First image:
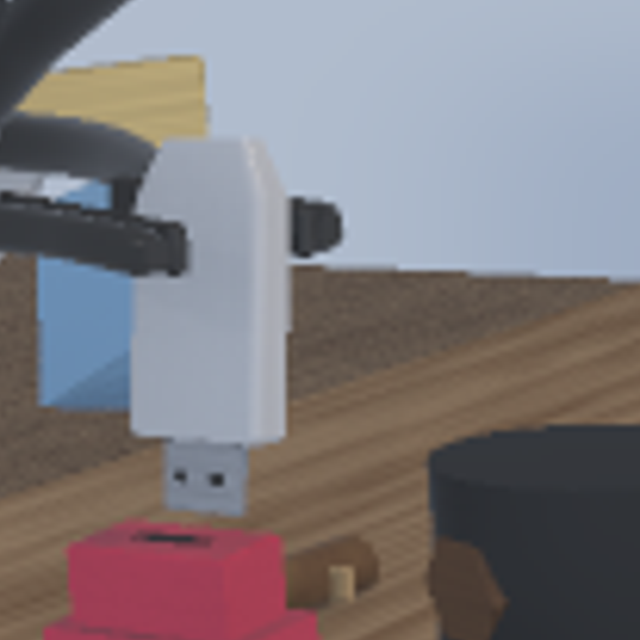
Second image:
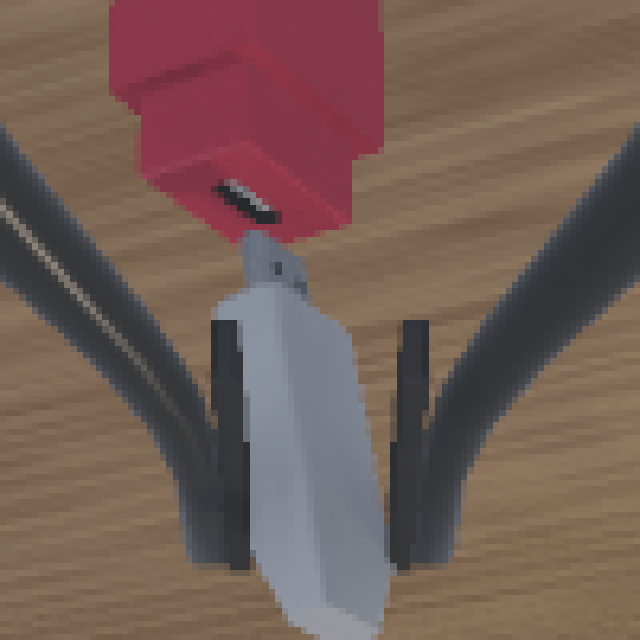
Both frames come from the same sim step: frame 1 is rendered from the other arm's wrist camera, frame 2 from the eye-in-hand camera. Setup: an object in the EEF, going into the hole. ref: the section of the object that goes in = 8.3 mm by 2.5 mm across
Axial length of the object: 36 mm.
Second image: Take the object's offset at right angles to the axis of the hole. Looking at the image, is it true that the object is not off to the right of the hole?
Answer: No
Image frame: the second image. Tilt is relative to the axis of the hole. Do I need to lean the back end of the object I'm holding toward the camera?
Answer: No.
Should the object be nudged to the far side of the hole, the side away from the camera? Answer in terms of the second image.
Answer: No
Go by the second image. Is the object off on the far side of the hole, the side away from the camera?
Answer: Yes
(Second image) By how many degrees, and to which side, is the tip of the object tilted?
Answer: 8° to the left
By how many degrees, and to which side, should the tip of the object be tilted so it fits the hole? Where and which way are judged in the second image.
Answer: 8° to the right
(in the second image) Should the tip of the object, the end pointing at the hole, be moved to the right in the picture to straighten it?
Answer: Yes
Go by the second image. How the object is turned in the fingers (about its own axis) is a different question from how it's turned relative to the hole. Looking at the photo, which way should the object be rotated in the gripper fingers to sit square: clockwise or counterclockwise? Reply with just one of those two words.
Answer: clockwise
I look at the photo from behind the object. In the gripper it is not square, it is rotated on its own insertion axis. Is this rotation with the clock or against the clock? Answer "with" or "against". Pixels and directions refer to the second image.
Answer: against
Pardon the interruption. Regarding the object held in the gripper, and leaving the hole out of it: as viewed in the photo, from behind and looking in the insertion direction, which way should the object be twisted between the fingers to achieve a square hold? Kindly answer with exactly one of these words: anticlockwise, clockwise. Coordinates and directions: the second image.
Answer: clockwise
